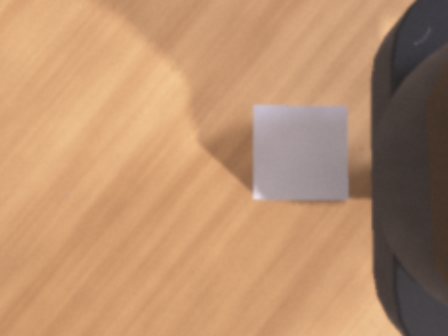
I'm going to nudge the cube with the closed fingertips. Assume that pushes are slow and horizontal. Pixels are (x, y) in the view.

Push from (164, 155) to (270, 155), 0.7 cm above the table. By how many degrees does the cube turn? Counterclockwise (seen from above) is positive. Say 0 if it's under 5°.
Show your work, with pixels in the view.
In the view, it goes mostly right.
The center of mass is at (297, 154).
The push's line passes through the center of mass.
Pushing right, through the center of mass, slides it with almost no turn.
Answer: 0
